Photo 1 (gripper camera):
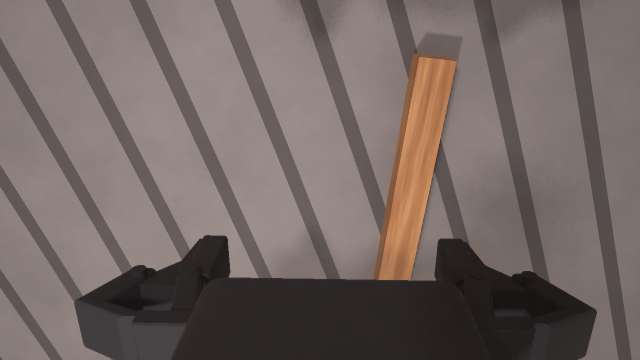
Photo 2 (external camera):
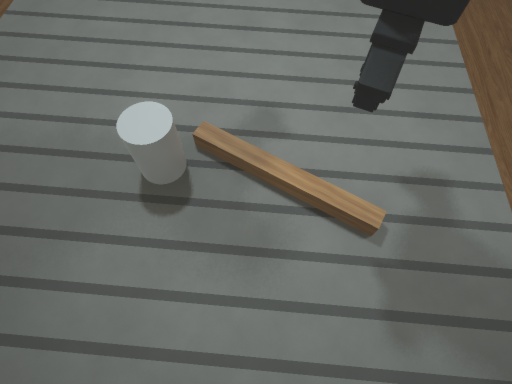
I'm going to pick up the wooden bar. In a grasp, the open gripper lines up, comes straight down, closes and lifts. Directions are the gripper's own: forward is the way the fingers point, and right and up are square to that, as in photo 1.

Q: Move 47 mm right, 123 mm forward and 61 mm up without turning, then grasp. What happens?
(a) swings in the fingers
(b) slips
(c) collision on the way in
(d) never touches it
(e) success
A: e
